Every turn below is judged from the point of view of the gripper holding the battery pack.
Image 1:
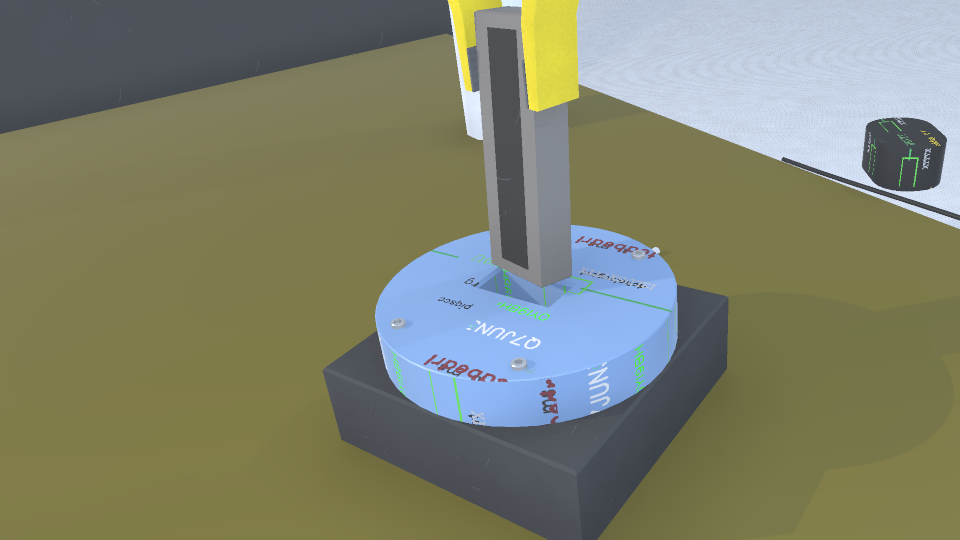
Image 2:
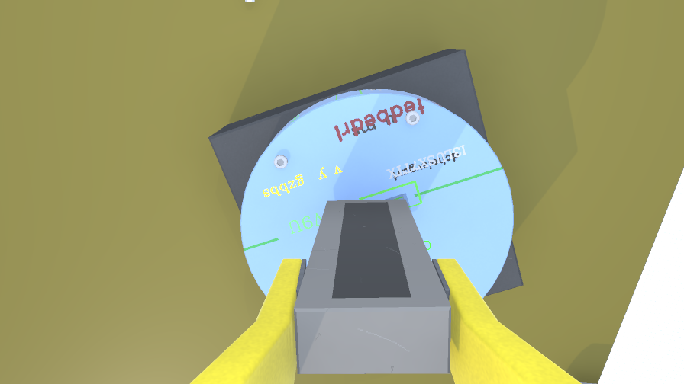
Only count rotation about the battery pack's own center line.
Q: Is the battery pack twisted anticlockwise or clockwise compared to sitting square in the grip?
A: Anticlockwise
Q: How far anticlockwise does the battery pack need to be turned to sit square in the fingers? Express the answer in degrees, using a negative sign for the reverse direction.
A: -2
